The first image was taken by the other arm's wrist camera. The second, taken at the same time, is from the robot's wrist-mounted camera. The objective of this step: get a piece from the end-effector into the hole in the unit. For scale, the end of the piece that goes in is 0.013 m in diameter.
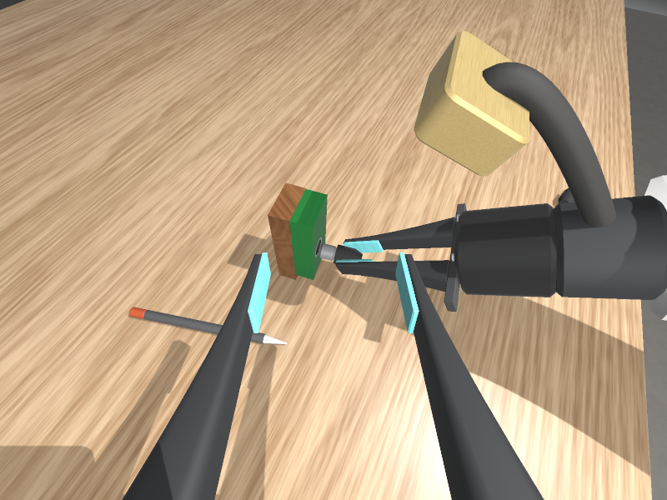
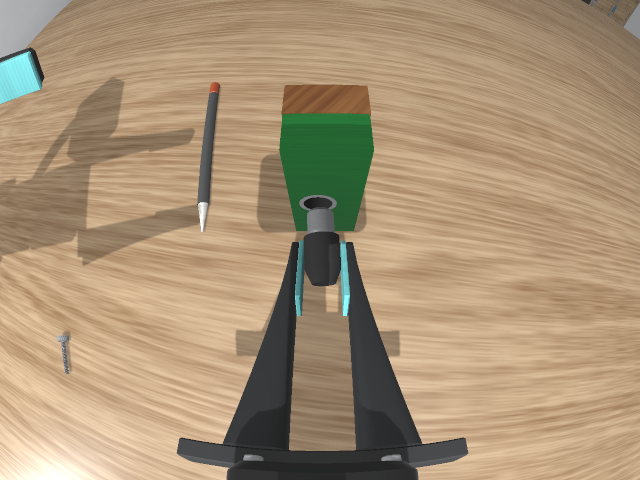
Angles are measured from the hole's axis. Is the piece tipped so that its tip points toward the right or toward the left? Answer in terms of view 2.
Its tip points toward the left.
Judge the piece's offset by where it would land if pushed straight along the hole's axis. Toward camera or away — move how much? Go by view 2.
5.1 mm toward the camera.
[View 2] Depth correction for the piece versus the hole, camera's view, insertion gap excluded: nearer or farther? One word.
nearer
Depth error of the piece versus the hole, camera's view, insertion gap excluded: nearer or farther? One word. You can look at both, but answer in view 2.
farther
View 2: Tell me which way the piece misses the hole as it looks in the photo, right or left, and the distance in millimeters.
Right, 1.0 millimeters
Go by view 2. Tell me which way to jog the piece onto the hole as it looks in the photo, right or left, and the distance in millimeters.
Left, 1.0 millimeters
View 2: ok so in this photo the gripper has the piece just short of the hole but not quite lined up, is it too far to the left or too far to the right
too far to the right
